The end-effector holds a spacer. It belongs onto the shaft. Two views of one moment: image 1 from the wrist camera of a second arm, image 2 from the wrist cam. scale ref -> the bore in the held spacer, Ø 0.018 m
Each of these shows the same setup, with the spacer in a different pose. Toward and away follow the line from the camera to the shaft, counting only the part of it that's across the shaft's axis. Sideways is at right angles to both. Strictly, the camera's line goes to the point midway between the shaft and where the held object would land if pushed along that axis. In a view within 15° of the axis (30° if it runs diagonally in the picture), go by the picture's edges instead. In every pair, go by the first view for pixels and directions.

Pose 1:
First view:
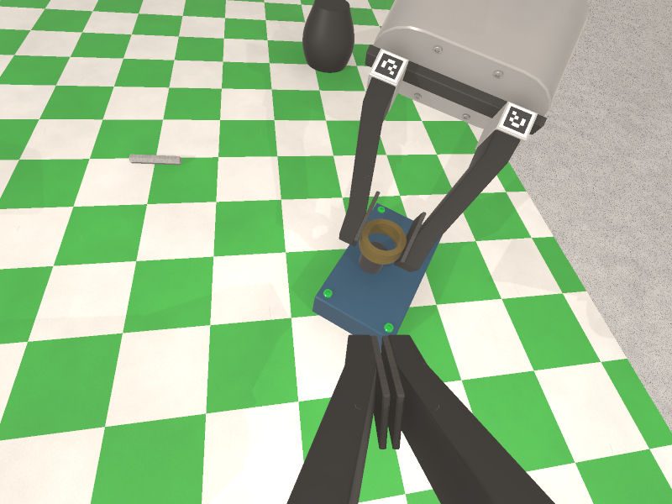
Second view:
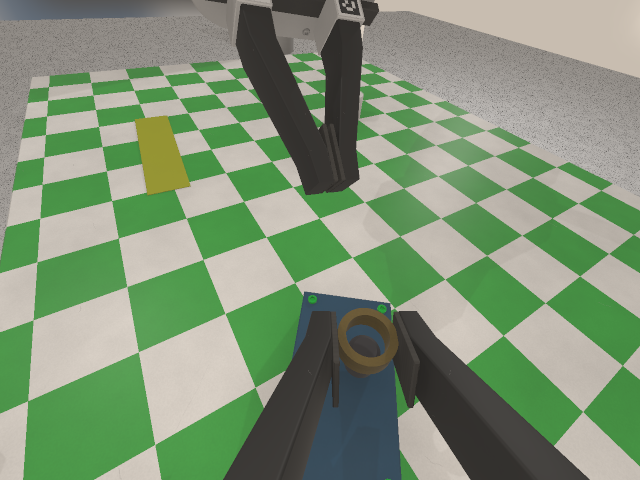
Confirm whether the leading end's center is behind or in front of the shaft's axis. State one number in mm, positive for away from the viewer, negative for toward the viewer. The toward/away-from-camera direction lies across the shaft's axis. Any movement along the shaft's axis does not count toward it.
0.0
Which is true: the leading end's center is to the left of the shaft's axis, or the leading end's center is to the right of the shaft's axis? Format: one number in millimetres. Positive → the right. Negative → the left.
1.3
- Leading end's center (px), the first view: [380, 245]
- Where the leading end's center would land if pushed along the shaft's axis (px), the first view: [378, 250]

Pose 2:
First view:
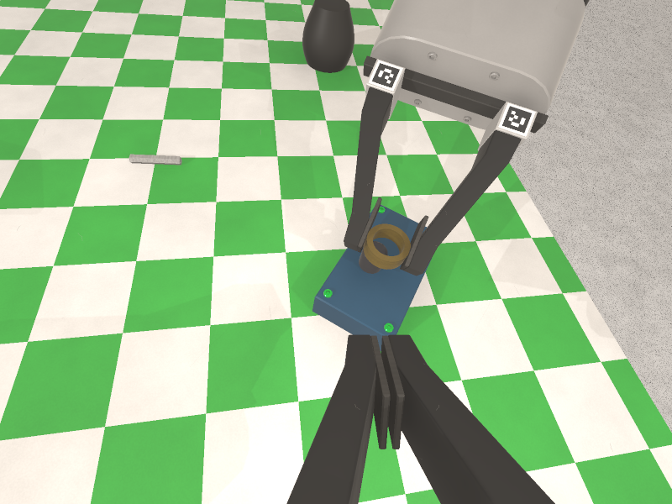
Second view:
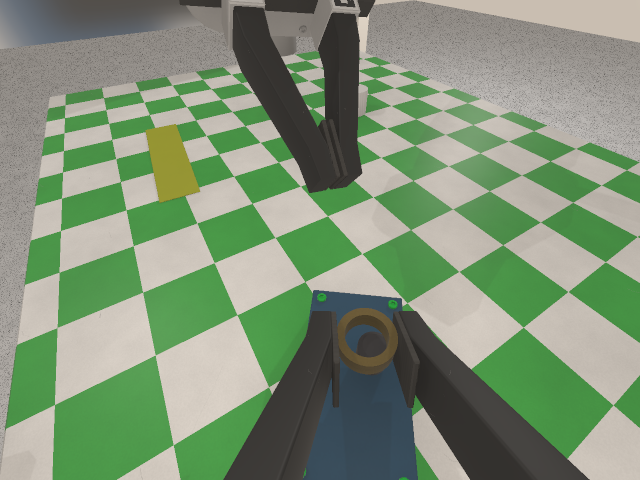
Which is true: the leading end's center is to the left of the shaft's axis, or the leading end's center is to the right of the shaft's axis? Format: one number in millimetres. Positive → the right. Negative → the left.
4.4
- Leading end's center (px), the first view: [384, 250]
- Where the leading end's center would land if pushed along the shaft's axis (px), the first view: [383, 252]

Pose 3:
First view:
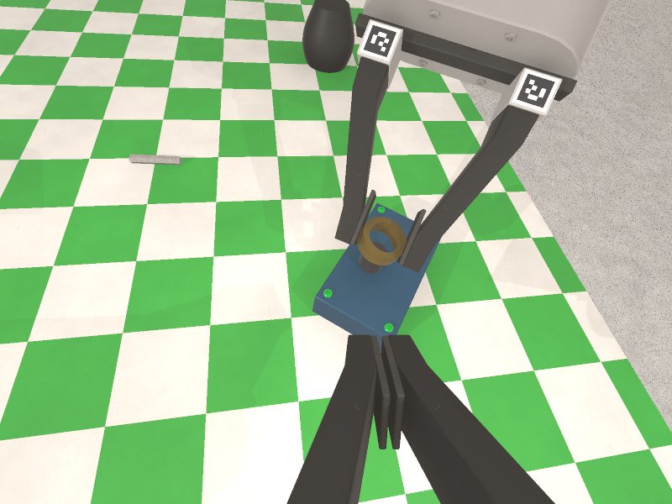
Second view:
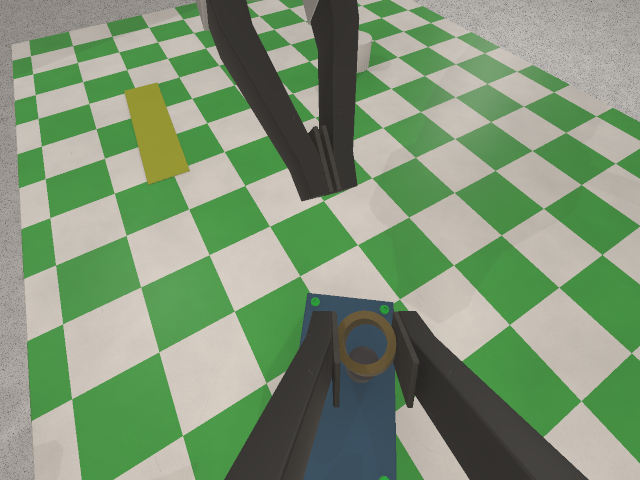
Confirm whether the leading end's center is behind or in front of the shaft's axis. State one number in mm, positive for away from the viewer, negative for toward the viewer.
-5.1
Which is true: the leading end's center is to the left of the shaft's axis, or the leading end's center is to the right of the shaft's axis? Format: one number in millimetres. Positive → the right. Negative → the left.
0.0
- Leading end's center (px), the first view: [378, 244]
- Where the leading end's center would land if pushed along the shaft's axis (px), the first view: [373, 256]
